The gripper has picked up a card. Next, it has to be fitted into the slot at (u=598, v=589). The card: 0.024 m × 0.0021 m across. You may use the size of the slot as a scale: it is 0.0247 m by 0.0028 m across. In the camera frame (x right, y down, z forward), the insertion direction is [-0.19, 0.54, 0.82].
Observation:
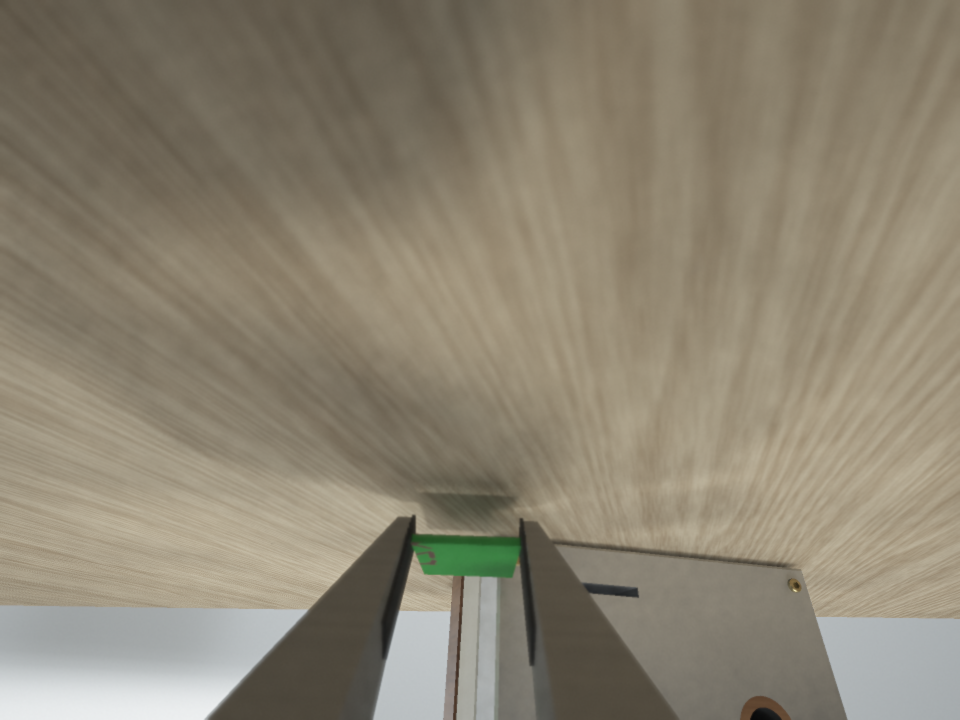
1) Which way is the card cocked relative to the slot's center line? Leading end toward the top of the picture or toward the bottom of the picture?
Down
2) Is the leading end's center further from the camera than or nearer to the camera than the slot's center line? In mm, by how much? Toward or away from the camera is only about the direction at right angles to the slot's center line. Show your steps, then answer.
Leading end at (468, 572), slot at (598, 589)
Gap along the axis ≈ 3.7 mm
Pushed straight in, it lands at (466, 574)
Its miss has a component of 112.2 px nearer to the camera
Scale that way ≈ 3.33 px/mm
Offset = 112.2 / 3.33 = 33.7 mm
Answer: 33.7 mm nearer
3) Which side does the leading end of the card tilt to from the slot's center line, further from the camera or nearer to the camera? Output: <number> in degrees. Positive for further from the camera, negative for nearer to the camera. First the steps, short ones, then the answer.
Leading end at (468, 572)
30 mm back along its center line: (466, 542)
If it were straight, that would be at (493, 547)
The difference has a component of 21.3 px nearer to the camera
At about 4.38 px/mm, that's 21.3 / 4.38 = 4.9 mm
Its rear end leans asin(4.9 / 30) = 9° that way, so its leading end points further from the camera
Answer: +9
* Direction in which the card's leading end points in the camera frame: [0.01, 0.58, 0.82]
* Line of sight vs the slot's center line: 26°
